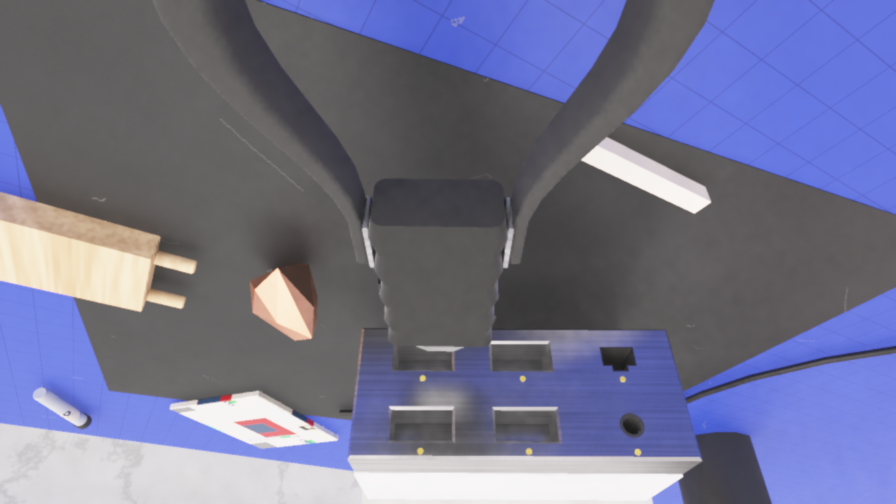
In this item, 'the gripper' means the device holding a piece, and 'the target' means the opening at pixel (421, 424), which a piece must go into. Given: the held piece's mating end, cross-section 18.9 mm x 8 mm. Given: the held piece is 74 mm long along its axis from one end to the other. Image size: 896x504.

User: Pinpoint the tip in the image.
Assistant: [440, 346]
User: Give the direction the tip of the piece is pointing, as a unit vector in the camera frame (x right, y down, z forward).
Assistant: [0.00, 0.60, 0.80]
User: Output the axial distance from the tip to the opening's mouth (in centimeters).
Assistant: 2.0
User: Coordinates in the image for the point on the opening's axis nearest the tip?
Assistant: [418, 404]
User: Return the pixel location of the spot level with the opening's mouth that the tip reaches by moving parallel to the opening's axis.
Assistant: [441, 370]
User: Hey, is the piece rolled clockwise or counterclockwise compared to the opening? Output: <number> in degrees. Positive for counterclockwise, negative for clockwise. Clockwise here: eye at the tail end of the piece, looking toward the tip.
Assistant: -1
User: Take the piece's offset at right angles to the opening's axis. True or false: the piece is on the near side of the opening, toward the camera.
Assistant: False
